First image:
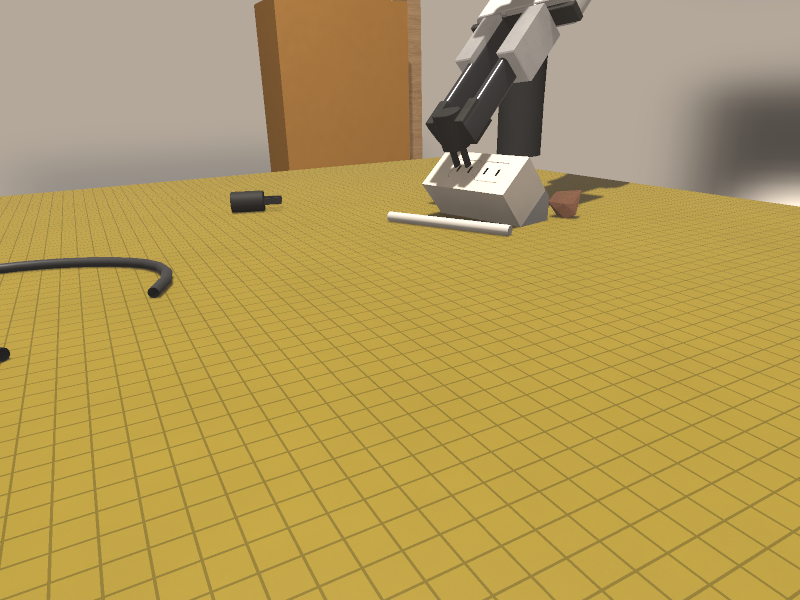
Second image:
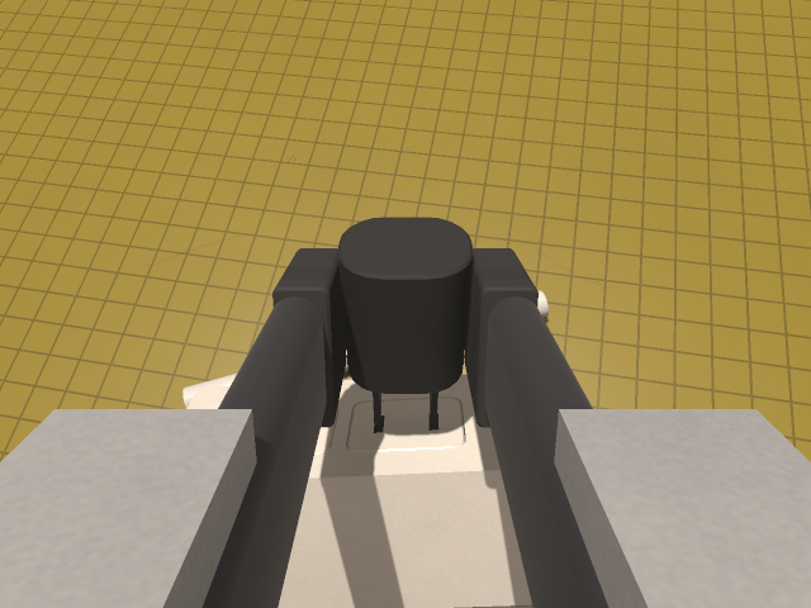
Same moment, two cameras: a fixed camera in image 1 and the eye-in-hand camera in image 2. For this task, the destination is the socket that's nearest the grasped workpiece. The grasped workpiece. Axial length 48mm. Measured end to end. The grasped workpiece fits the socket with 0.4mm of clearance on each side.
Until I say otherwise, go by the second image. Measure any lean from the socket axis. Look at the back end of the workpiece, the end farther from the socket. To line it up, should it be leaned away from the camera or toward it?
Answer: Away
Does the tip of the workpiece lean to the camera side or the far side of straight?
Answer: It leans to the far side, by 18°.
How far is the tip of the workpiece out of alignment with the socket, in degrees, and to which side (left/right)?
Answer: 3 degrees, left
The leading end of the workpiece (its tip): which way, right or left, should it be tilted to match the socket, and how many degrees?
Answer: Right, 3°
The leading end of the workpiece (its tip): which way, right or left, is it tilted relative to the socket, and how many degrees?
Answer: Left, 3°
